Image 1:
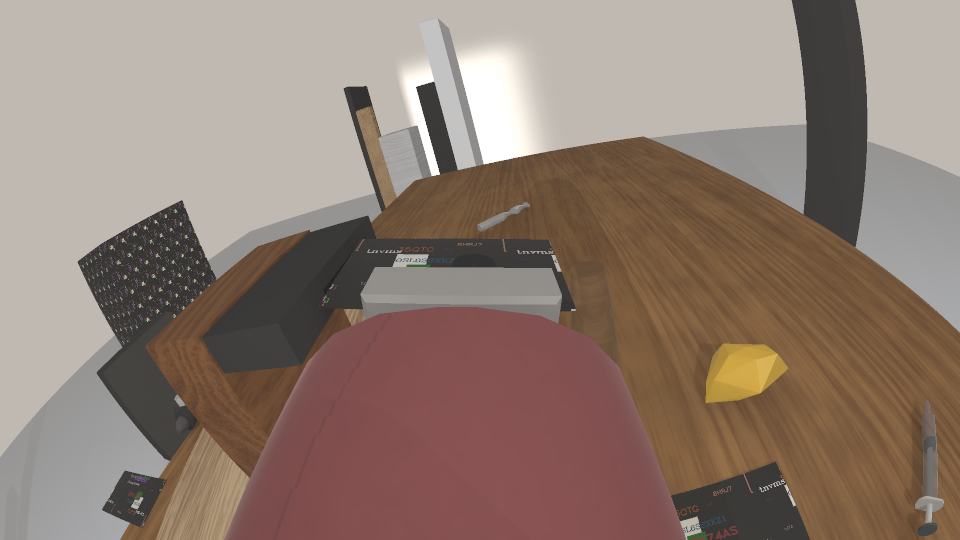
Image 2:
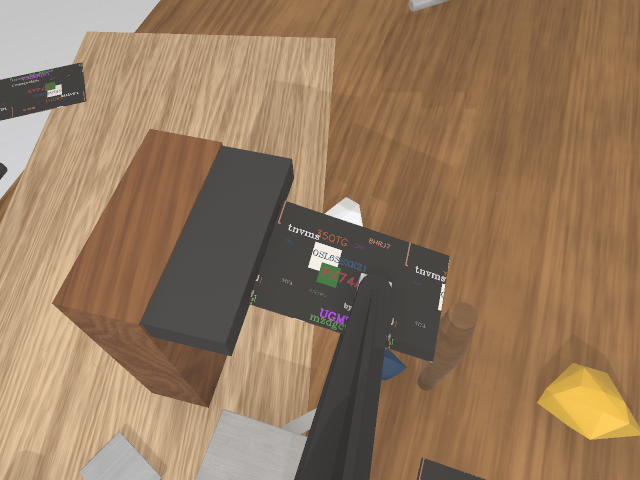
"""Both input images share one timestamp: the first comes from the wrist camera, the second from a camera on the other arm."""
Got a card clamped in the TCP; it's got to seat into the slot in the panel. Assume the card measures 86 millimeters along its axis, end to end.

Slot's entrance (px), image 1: [348, 260]
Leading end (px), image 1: [342, 268]
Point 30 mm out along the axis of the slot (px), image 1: [414, 244]
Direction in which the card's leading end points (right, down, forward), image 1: [-1.00, -0.01, 0.00]
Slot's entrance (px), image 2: [269, 233]
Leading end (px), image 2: [266, 249]
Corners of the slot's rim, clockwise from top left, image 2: [286, 185], [286, 188], [251, 286], [251, 284]
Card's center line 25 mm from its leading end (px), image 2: [318, 266]
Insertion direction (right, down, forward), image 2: [-0.97, -0.20, 0.14]
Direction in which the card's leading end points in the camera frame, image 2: [-0.95, -0.31, -0.07]
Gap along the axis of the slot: 1.0 mm
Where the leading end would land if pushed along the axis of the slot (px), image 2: [263, 248]
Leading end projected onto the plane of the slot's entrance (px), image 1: [340, 268]
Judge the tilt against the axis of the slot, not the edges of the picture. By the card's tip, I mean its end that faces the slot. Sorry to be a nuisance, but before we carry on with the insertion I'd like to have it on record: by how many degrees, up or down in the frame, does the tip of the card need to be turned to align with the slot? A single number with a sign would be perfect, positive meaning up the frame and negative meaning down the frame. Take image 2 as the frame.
-6°
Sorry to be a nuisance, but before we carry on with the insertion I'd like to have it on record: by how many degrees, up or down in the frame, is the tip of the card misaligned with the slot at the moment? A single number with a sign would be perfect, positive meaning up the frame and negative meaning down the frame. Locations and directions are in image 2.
+6°
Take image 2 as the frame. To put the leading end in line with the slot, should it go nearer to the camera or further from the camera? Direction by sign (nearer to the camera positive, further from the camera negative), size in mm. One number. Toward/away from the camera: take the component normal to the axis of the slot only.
-4.8
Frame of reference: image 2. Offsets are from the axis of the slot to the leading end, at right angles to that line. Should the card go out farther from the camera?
Yes
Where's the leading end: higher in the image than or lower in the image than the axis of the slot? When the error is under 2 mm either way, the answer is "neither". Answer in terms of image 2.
Lower
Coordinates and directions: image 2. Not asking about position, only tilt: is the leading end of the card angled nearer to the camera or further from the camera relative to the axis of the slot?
Nearer
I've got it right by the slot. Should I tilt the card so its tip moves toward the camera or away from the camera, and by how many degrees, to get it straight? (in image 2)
Tip away from the camera, 13°
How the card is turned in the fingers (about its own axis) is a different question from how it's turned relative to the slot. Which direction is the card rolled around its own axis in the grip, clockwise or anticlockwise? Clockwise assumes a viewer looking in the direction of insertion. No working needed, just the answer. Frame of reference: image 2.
Anticlockwise
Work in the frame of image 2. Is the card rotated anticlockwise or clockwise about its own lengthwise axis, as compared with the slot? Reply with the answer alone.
Anticlockwise
